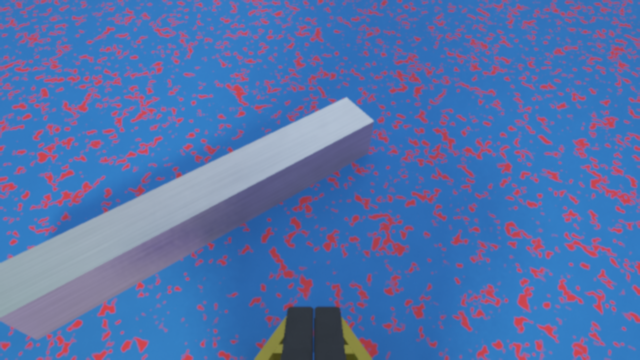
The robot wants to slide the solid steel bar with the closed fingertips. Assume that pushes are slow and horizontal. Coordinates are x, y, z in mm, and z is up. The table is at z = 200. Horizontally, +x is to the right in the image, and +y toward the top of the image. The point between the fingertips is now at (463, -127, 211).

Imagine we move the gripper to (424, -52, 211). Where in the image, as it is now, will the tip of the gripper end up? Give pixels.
(217, 144)

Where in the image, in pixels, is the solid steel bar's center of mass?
(215, 199)

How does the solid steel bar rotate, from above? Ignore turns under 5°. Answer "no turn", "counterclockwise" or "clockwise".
counterclockwise

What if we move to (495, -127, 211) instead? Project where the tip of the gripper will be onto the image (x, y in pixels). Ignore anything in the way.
(424, 336)

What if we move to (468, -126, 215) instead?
(330, 329)
